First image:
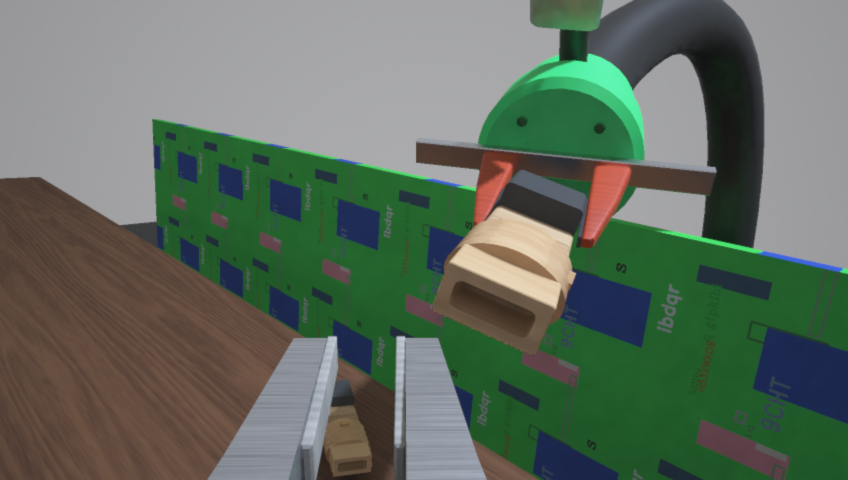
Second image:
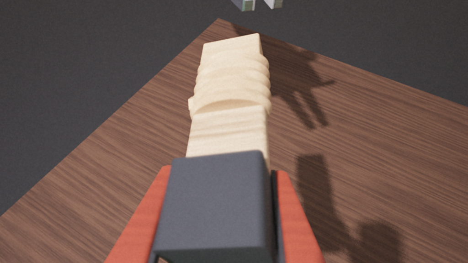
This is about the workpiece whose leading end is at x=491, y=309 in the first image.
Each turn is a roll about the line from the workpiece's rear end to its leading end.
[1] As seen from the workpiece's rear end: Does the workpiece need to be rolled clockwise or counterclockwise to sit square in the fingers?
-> clockwise
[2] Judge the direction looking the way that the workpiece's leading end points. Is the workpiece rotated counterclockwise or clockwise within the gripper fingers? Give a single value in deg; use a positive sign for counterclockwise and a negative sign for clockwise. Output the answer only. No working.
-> +15.3
